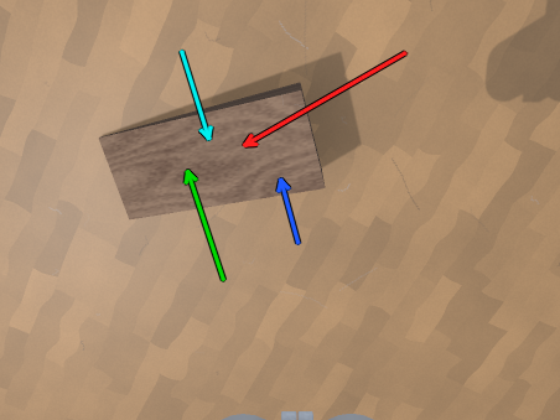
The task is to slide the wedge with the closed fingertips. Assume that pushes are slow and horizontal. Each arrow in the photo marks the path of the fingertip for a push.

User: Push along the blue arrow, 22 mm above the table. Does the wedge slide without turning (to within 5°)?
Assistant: No

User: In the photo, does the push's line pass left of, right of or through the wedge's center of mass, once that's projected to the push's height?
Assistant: Right of it

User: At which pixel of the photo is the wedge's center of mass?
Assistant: [237, 150]

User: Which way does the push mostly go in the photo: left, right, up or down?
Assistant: up

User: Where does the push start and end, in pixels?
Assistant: From [298, 242] to [280, 180]
